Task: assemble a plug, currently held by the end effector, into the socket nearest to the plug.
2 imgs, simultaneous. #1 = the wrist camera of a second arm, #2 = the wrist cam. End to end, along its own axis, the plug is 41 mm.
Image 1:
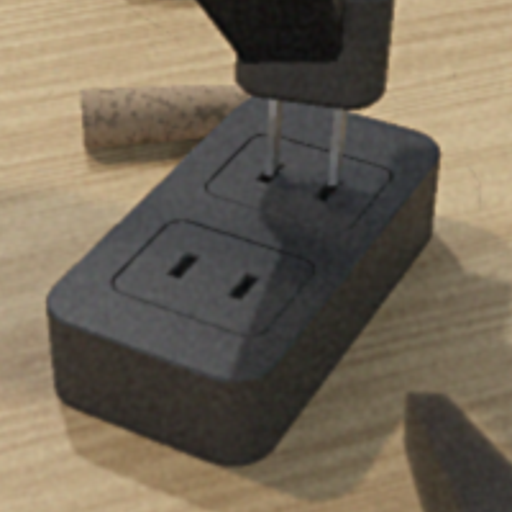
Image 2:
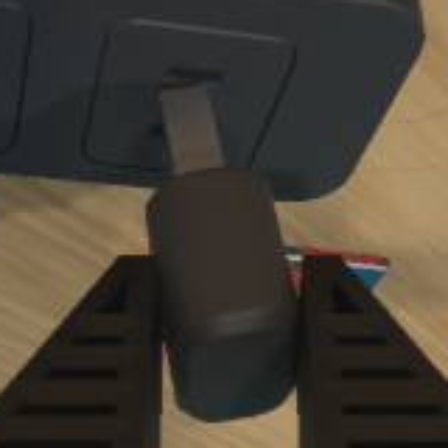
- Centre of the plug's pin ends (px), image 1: [303, 175]
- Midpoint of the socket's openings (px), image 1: [299, 181]
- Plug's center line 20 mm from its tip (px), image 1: [310, 79]
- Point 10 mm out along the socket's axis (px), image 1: [300, 137]
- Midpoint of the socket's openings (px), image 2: [184, 106]
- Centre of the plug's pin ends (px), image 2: [183, 119]
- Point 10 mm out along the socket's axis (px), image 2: [186, 165]
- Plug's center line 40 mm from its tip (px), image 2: [239, 374]
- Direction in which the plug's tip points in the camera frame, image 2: [-0.19, -0.88, 0.44]
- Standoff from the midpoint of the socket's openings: 1.6 mm
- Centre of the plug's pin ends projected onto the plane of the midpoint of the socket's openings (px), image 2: [183, 109]
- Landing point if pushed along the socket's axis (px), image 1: [303, 181]

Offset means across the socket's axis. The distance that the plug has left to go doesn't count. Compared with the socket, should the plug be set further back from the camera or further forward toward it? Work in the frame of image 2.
Further forward

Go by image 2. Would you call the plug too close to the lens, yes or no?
No

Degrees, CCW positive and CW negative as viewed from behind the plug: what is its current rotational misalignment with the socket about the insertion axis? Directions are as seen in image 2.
13.5°

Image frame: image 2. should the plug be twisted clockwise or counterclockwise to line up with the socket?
clockwise

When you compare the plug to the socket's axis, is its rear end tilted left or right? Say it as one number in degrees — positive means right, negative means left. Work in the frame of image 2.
+8.3

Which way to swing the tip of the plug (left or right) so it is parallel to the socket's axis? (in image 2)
Right

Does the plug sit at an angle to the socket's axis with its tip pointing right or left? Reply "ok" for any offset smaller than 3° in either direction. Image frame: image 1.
ok
